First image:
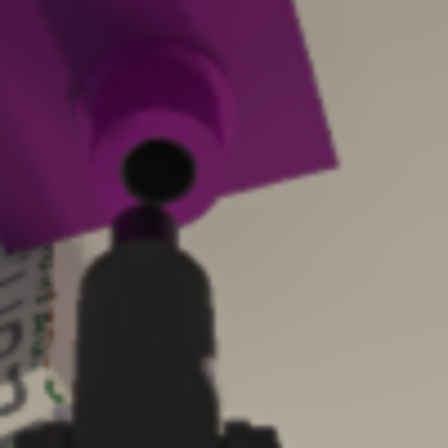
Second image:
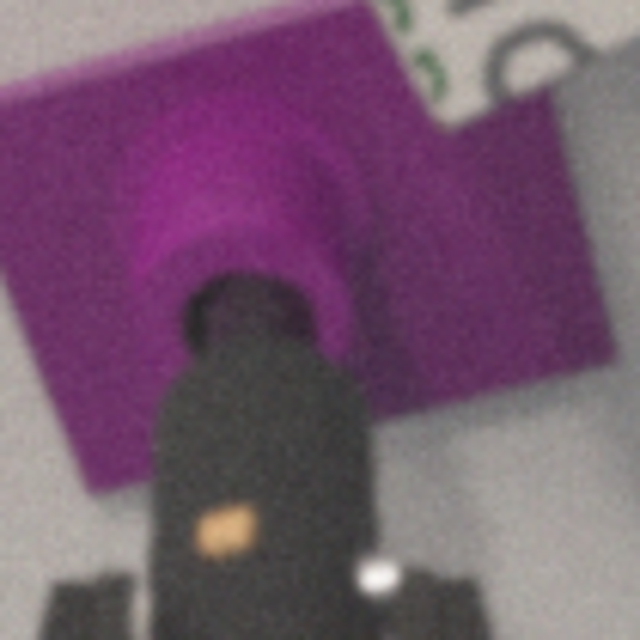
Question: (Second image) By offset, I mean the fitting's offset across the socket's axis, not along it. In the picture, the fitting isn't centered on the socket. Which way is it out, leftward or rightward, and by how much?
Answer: Rightward, 1.6 mm

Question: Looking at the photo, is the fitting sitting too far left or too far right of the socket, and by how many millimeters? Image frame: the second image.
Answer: Too far right, 1.6 mm

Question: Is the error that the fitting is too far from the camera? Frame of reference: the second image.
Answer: No

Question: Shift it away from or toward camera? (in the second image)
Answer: Away

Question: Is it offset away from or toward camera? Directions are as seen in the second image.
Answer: Toward
